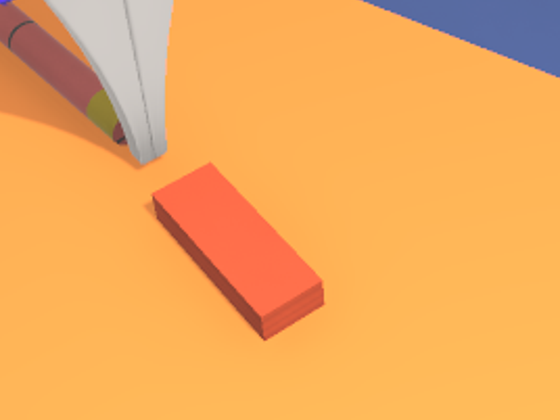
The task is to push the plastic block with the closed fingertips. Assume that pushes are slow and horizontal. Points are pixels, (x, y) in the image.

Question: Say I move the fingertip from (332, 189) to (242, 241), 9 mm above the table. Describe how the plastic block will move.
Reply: It slides along with almost no turn.
